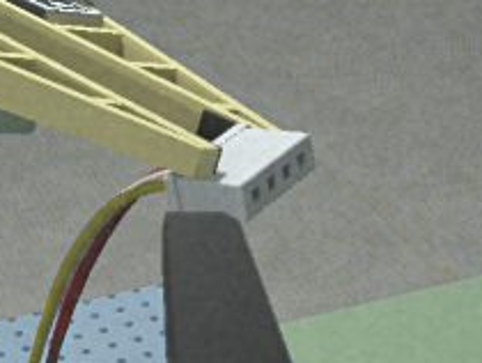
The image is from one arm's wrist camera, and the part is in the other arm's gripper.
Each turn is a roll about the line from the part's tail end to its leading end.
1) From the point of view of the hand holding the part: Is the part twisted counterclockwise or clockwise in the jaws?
clockwise
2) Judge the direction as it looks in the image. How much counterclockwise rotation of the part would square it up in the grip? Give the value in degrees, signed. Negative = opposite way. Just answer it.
-26
